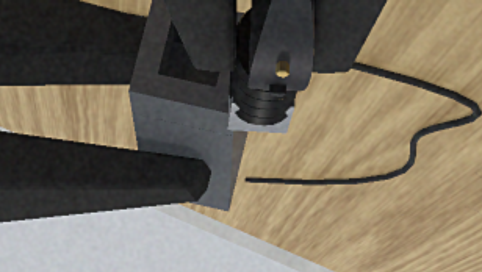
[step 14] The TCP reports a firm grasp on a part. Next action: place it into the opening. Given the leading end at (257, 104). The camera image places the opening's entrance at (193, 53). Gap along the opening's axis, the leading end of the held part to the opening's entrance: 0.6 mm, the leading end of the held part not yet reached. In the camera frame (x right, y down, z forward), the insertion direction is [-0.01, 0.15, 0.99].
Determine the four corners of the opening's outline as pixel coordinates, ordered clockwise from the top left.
(171, 19), (229, 32), (216, 87), (157, 74)

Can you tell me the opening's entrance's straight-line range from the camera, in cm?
16.8 cm

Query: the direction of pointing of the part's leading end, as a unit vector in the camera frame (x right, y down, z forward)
[-0.06, 0.13, 0.99]

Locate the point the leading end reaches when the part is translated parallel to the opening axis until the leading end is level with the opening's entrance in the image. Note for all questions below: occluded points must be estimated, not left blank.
(257, 106)

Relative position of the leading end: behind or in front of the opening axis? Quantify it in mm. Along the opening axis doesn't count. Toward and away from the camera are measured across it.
7.9 mm in front

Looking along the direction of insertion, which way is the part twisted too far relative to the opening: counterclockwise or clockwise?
counterclockwise

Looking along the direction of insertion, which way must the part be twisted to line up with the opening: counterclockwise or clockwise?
clockwise

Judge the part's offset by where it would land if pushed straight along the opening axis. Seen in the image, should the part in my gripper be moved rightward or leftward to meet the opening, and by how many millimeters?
Leftward, 9.5 mm

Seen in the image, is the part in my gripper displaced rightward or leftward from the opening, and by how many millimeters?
Rightward, 9.5 mm

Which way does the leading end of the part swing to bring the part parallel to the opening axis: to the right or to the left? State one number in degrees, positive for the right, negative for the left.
3

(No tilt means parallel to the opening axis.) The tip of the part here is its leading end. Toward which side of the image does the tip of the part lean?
Left

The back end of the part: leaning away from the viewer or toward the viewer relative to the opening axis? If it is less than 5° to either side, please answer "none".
none
